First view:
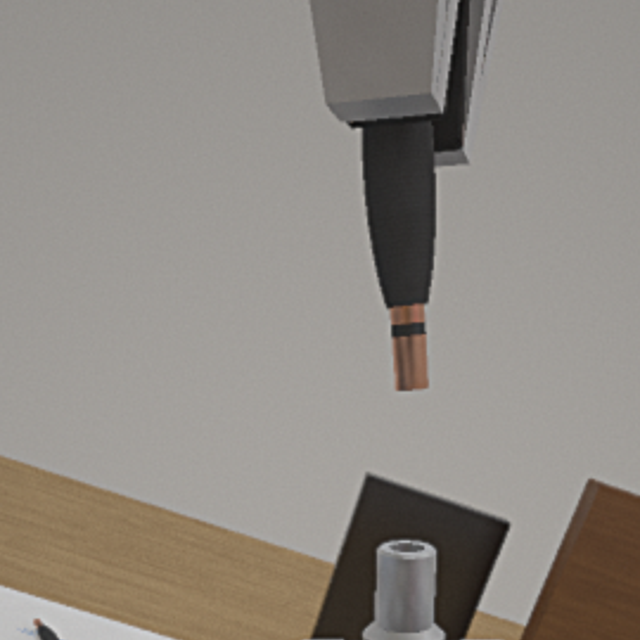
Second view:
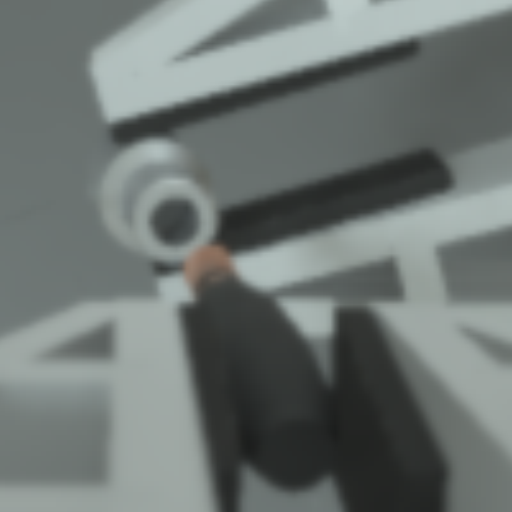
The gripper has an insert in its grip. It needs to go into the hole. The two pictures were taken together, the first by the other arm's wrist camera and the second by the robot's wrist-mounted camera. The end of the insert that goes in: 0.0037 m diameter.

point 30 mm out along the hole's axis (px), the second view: (241, 307)
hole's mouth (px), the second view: (175, 221)
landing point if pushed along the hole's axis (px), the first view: (406, 547)
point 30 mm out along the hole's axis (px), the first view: (416, 265)
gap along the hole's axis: 18 mm
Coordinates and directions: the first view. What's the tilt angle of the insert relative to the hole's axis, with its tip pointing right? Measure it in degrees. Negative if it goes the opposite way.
+6
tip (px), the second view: (208, 269)
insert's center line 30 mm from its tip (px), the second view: (287, 436)
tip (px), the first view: (412, 389)
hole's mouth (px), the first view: (406, 547)
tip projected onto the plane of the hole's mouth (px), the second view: (173, 222)
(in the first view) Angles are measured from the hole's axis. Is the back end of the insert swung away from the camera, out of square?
Yes
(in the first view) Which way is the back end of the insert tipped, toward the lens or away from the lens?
Away from the lens
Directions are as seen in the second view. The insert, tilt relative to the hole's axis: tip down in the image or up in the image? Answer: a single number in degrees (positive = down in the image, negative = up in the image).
-6
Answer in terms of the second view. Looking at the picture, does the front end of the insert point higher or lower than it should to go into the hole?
higher
